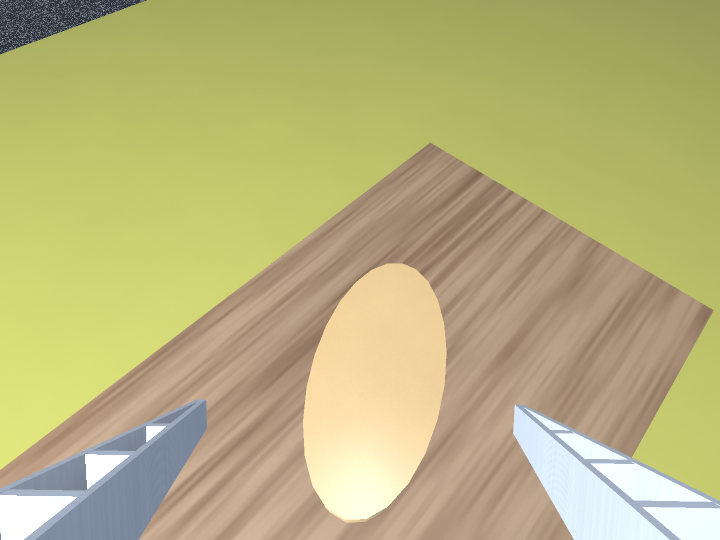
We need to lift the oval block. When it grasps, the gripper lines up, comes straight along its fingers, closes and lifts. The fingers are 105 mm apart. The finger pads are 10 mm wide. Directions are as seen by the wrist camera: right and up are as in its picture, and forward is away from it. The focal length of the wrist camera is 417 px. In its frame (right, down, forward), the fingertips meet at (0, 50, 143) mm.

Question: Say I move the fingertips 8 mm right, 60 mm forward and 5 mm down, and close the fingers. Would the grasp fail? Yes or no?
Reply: No

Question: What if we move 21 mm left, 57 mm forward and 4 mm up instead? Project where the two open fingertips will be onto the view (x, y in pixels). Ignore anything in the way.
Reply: (205, 363) and (425, 367)

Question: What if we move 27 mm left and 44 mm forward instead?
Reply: (181, 380) and (416, 383)
